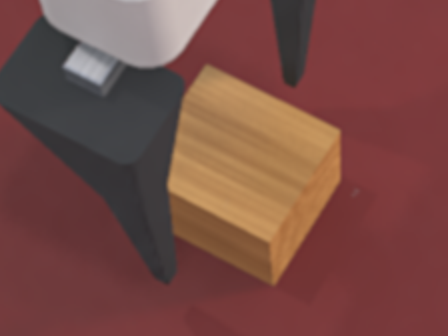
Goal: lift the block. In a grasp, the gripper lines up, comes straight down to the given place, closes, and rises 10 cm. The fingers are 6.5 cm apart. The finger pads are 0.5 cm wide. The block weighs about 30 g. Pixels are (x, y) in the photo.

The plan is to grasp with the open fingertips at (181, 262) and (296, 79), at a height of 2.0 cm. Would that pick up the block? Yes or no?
Yes
